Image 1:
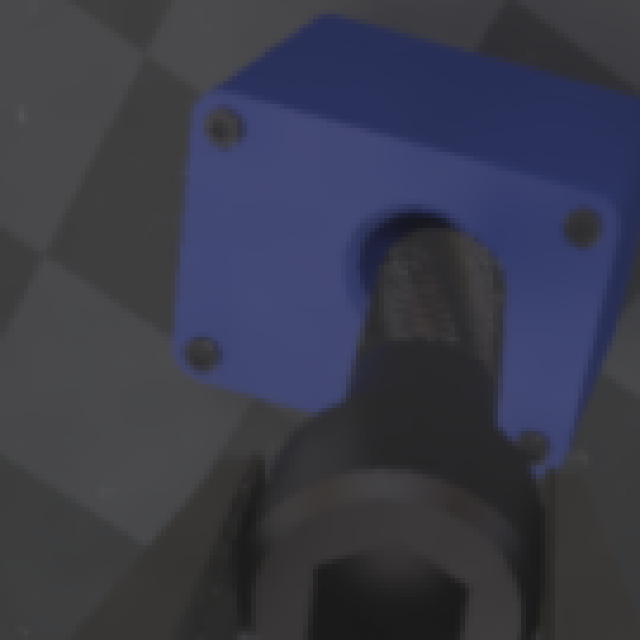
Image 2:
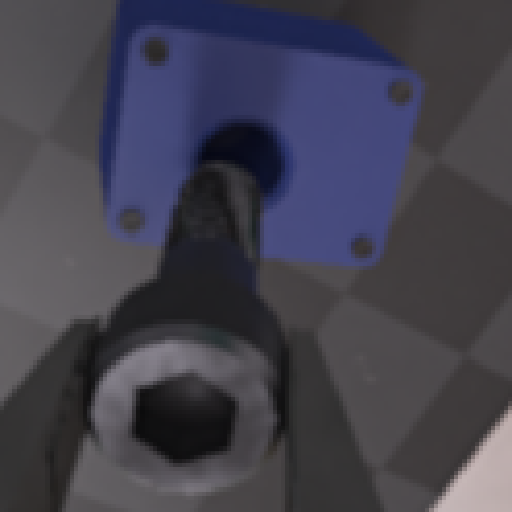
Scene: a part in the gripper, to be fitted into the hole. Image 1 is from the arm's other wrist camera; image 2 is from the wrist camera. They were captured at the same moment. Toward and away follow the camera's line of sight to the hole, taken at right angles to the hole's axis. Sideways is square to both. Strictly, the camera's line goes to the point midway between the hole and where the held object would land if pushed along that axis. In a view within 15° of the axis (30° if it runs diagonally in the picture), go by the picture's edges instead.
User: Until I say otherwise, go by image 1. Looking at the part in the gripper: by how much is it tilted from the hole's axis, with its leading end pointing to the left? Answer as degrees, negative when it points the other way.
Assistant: +11.7

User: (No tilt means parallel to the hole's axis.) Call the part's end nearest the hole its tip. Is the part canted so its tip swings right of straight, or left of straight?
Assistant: Left

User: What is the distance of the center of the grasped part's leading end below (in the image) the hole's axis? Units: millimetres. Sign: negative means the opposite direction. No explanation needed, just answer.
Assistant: -3.9

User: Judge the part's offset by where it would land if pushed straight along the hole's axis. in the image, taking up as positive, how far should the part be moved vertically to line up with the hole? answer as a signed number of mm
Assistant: -3.9 mm

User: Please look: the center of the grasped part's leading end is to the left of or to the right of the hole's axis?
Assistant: Right
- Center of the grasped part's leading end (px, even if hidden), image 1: (441, 286)
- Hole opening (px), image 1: (418, 279)
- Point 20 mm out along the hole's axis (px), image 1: (381, 330)
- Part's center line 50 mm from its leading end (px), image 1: (416, 440)
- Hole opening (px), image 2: (242, 168)
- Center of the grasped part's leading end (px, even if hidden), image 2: (220, 203)
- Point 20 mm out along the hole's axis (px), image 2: (257, 197)
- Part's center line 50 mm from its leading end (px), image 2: (203, 304)
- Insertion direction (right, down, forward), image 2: [-0.24, -0.45, 0.86]
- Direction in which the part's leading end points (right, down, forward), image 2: [-0.04, -0.48, 0.88]
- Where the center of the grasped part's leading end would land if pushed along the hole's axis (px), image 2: (213, 186)
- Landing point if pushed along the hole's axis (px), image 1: (460, 259)

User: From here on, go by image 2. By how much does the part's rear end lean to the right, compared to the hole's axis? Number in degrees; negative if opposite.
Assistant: -11.2
